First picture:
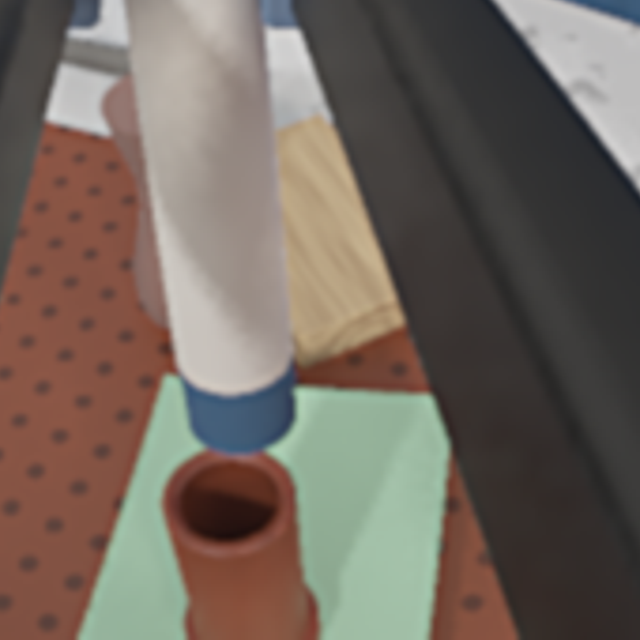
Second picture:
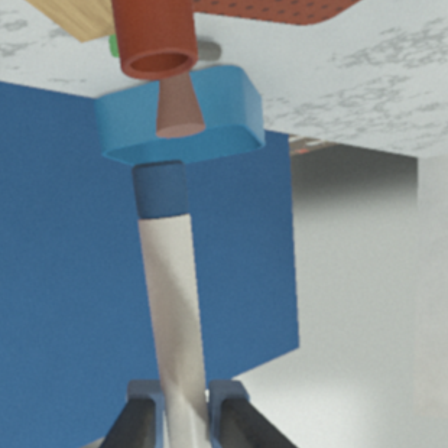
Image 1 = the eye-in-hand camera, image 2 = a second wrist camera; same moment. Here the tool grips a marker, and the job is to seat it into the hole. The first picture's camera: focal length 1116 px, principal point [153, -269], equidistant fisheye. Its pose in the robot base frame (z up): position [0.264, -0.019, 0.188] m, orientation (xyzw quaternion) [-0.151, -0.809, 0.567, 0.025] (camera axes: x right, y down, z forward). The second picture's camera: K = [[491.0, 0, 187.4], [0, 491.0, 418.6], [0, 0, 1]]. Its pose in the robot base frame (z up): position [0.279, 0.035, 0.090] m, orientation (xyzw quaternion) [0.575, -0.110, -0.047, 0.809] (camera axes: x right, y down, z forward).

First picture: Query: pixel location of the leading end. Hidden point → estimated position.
[243, 420]
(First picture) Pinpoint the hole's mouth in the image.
[228, 496]
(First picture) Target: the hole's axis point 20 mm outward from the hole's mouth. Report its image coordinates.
[214, 421]
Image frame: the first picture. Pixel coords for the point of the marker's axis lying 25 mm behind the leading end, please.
[226, 275]
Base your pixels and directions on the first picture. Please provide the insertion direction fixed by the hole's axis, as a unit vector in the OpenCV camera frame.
[0.13, 0.93, 0.36]
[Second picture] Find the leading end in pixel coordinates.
[157, 162]
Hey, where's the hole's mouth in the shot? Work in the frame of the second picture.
[159, 66]
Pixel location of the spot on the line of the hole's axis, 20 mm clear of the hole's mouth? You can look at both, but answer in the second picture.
[171, 160]
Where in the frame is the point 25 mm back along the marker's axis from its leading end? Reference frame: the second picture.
[169, 266]
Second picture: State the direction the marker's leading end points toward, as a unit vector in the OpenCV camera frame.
[-0.10, -0.89, -0.44]
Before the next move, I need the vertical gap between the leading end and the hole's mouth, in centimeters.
2.00
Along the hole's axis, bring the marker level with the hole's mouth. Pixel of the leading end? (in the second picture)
[145, 67]
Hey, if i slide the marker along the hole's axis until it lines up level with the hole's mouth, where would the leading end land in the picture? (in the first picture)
[254, 496]
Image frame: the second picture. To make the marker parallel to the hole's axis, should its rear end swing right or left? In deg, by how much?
1° right
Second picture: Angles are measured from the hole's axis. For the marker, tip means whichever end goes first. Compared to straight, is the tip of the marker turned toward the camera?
Yes
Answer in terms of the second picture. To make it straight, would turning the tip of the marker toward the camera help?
No
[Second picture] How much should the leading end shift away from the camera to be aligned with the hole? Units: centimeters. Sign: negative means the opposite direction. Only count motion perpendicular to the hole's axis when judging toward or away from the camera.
0.04
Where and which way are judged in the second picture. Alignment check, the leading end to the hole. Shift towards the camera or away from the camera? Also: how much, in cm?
0.04 cm away
